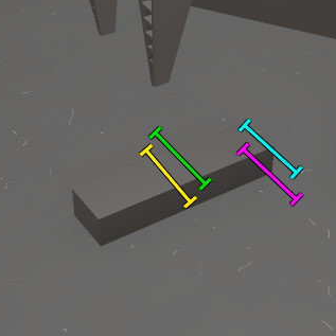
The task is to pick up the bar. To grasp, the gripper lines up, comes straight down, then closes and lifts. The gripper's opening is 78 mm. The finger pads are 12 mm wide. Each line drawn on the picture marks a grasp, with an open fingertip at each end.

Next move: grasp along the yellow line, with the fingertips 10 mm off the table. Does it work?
Yes.
